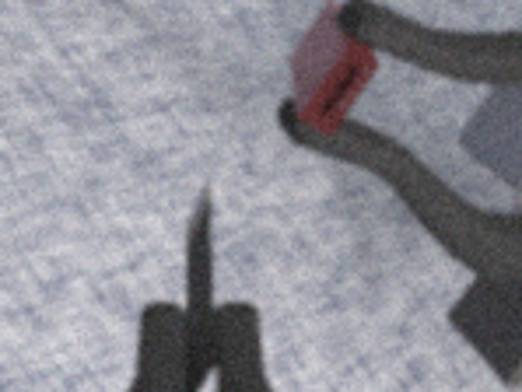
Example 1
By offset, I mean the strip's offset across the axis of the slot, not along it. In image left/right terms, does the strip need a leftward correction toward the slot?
No
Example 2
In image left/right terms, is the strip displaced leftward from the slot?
Yes
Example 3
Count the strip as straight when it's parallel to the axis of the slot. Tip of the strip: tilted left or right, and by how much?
Left by 2°
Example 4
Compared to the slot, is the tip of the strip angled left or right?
Left.
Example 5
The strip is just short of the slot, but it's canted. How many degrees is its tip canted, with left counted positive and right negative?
+2°
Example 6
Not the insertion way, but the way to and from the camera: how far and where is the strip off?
14.4 mm too far from the camera
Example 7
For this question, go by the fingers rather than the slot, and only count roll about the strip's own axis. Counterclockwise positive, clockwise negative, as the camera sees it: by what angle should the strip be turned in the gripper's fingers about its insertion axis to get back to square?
27°
